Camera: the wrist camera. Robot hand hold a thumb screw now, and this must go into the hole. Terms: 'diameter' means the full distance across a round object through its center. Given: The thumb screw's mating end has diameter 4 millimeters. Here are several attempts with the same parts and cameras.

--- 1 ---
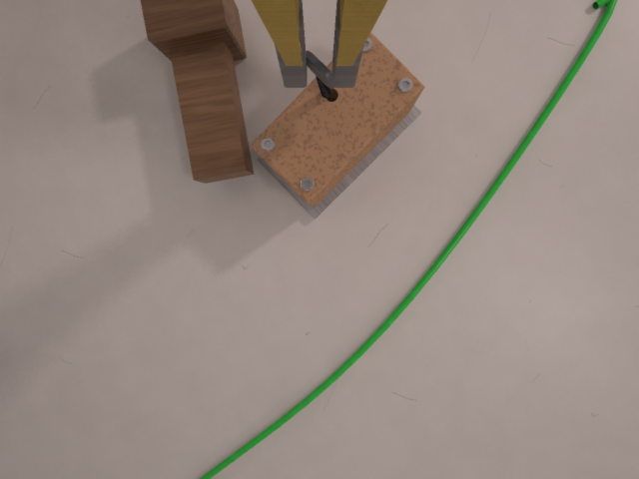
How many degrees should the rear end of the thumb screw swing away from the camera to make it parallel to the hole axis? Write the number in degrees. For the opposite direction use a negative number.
-1.3
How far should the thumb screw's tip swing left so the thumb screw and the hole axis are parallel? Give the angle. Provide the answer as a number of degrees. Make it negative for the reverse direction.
2.5
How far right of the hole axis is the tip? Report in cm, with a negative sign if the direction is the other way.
-0.21

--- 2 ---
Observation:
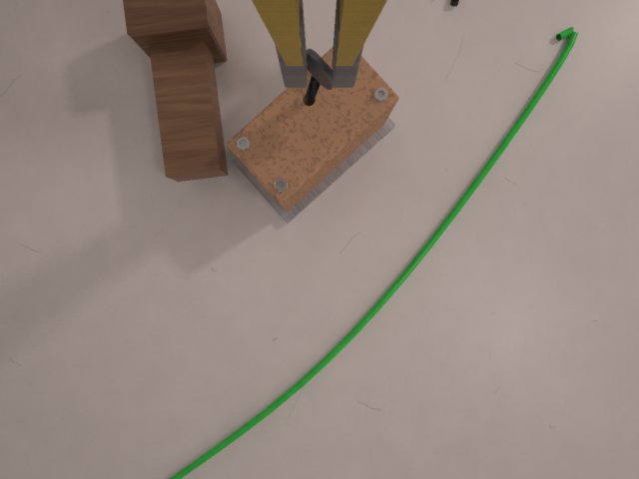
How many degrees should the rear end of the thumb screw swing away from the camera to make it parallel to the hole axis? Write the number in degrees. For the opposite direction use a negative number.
0.7
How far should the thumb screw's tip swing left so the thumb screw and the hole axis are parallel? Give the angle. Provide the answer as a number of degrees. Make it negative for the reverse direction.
-8.2
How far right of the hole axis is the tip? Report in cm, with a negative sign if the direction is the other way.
0.10

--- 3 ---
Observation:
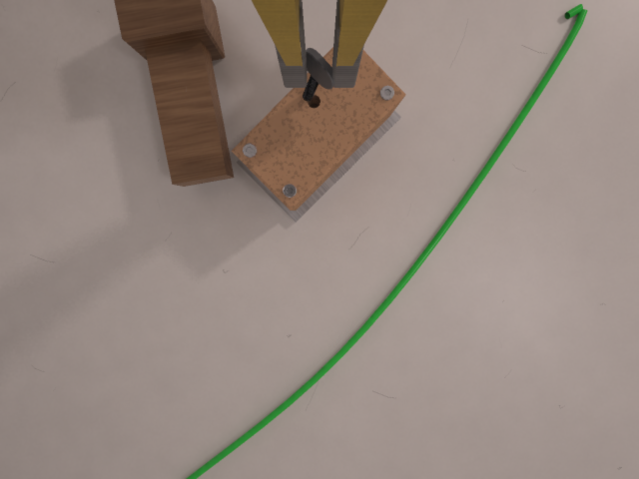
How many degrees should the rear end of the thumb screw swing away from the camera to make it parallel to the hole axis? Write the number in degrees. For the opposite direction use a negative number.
-6.2
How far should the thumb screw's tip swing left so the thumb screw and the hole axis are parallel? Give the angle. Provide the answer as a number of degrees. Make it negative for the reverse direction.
-12.5
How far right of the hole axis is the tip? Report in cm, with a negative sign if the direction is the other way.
-0.24

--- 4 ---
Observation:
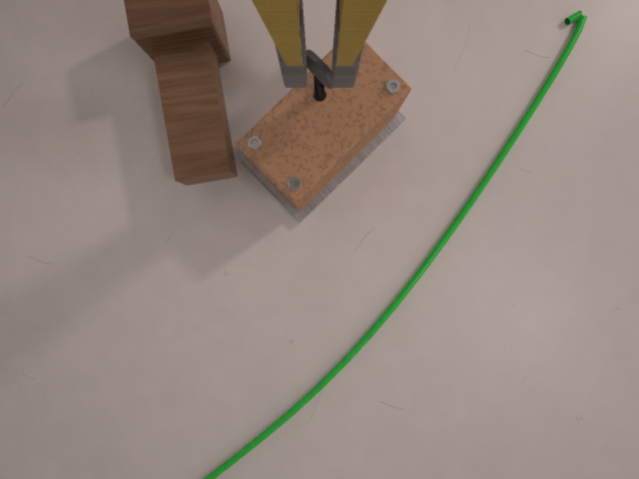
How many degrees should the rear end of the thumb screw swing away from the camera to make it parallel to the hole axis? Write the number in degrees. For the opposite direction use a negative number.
0.1
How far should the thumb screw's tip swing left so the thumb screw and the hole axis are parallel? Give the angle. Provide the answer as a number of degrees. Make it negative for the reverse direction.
0.0
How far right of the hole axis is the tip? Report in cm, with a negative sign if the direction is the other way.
-0.01

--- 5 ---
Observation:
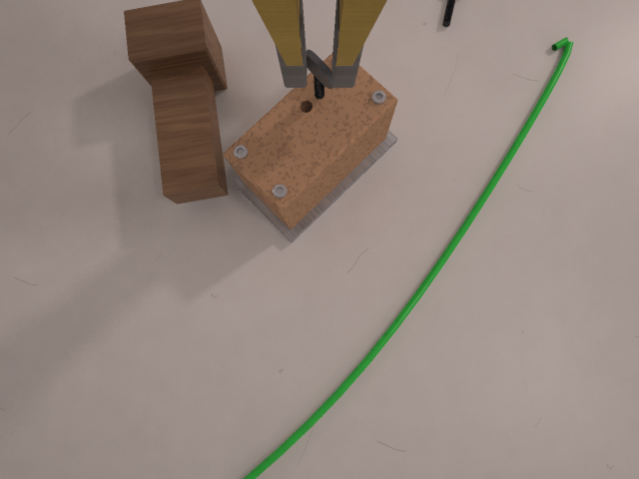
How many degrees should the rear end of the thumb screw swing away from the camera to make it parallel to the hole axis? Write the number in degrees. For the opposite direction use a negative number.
9.3
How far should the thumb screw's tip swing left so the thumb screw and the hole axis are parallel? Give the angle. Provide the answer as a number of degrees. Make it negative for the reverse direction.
-1.2
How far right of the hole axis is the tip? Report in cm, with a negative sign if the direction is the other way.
0.56

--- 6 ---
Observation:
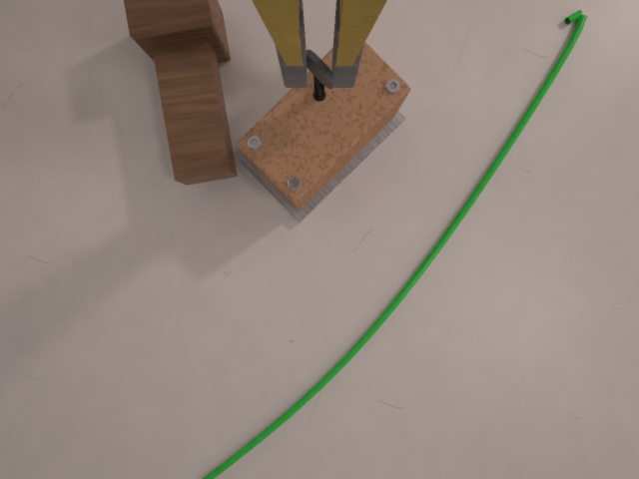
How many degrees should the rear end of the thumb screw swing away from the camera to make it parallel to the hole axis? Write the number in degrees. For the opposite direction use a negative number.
0.0
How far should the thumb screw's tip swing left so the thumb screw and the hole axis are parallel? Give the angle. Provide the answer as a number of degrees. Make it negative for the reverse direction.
0.0
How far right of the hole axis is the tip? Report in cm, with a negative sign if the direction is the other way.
0.00
